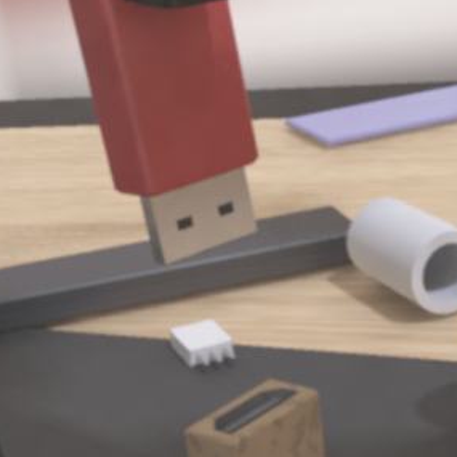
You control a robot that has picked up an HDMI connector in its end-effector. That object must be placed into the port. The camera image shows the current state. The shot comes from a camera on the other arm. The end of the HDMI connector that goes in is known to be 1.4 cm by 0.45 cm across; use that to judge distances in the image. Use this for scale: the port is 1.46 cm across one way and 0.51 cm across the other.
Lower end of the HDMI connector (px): (203, 247)
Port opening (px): (252, 408)
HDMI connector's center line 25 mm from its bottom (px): (158, 44)
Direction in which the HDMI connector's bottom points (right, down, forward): [0.19, 0.89, 0.42]
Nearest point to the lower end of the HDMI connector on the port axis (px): (231, 247)
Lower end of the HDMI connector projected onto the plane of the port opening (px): (225, 408)
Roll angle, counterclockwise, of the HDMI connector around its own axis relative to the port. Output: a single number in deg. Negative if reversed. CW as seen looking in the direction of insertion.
-15.4
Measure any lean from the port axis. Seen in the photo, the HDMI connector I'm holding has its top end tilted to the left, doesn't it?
Yes
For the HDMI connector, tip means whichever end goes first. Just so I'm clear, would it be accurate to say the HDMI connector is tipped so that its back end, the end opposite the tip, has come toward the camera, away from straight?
No
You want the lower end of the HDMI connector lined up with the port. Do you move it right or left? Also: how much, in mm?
Right, 3.6 mm
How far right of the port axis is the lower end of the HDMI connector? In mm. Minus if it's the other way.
-3.6
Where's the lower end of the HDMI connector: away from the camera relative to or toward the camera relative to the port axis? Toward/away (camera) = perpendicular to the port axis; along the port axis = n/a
Away
